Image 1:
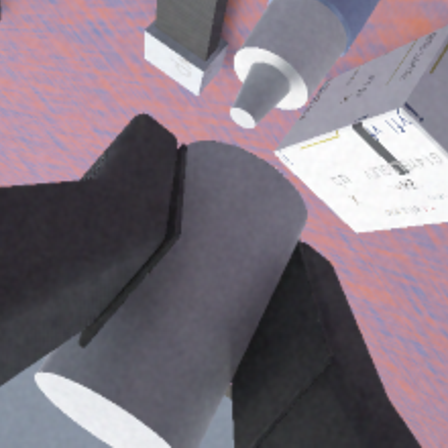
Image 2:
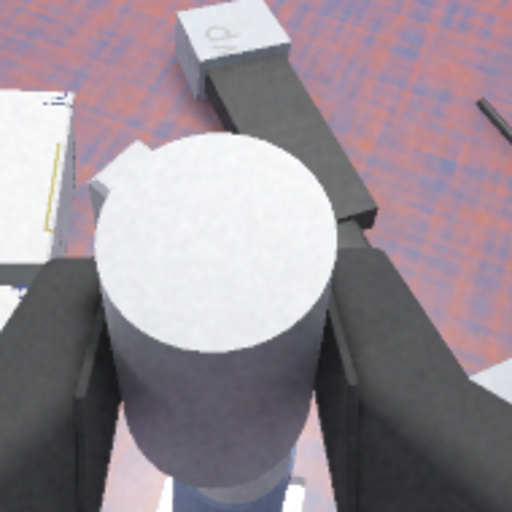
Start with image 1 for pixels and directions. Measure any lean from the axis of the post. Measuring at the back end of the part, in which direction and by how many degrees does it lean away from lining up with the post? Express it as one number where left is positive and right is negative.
-3°

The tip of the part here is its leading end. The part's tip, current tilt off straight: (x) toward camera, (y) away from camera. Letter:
y

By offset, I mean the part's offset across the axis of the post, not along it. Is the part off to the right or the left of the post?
It's off to the right.

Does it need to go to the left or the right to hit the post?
left

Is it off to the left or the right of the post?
right

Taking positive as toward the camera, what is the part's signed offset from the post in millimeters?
+6 mm

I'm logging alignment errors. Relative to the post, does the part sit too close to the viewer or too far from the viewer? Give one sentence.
It sits too close to the viewer.
